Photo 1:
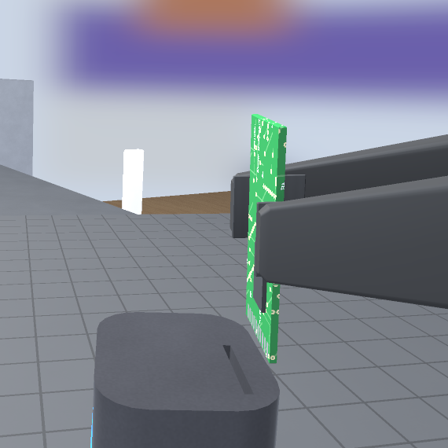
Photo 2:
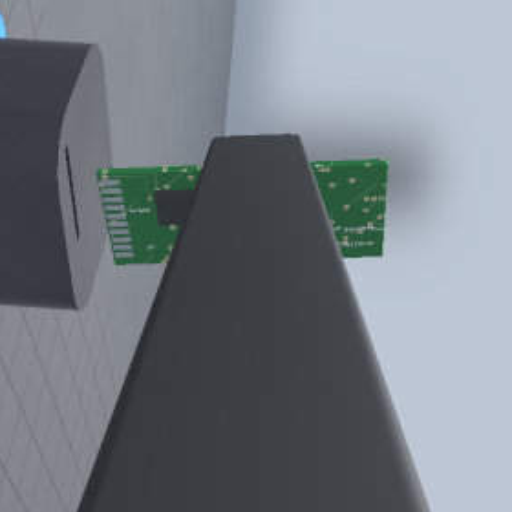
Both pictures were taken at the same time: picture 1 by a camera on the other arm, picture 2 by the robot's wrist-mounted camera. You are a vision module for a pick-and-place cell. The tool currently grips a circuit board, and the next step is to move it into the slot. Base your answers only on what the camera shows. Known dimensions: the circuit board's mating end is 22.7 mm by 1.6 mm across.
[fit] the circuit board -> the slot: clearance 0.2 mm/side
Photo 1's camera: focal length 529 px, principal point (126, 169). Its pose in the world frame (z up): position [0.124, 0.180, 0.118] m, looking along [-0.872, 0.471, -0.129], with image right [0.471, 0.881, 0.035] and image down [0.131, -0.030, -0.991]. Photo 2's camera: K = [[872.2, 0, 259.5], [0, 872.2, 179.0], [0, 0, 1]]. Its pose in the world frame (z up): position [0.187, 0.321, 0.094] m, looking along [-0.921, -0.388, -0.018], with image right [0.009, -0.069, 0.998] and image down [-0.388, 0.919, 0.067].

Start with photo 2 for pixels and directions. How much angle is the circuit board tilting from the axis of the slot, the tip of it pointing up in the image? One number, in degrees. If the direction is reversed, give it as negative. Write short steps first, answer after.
Tip at (106, 218)
50 mm back along its center line: (374, 210)
If it were straight, that would be at (373, 237)
The difference has a component of 27.0 px up in the image
At about 5.4 px/mm, that's 27.0 / 5.4 = 5.0 mm
Its tail end leans asin(5.0 / 50) = 6° that way, so its tip points down in the image
Answer: -6

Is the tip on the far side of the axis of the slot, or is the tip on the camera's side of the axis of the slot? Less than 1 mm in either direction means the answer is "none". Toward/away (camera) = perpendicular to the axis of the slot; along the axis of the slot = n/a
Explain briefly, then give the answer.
Photo 2: tip at (106, 218), slot at (72, 194)
Photo 1: tip at (259, 336), slot at (236, 367)
Let g be the gap along the axis, d the offset away from photo 2's camera, and s the offset downward in photo 2
s ≈ 4.1 mm
In photo 2 it looks 6.5 mm out along the axis: 0.97 g + 0.23 d = 6.5
In photo 1 it looks 4.9 mm across the axis (right is positive): -0.88 d + 0.47 s = 4.9
Solving: g = 7.5 mm, d = -3.4 mm
Answer: Camera's side

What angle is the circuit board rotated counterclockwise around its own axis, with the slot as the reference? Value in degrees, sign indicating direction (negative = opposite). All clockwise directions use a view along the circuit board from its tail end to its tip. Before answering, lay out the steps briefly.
Across its tip, its midline runs from (96, 171) to (115, 262)
Matched to the slot, that would run from (96, 172) to (115, 261)
So it's rolled about 1° clockwise
Answer: -1

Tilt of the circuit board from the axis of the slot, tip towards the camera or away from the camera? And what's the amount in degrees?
1° away
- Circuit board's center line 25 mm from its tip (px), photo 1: (263, 237)
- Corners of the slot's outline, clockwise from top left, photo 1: (222, 345), (230, 345), (253, 394), (244, 394)
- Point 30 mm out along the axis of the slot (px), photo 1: (244, 245)
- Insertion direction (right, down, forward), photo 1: [-0.03, 0.99, 0.13]
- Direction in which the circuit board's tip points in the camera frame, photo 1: [0.02, 0.98, 0.21]
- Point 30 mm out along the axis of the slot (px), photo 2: (229, 205)
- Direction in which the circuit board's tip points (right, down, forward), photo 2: [-1.00, 0.03, 0.03]
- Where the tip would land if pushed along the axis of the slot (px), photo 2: (66, 216)
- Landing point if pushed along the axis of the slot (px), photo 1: (257, 366)
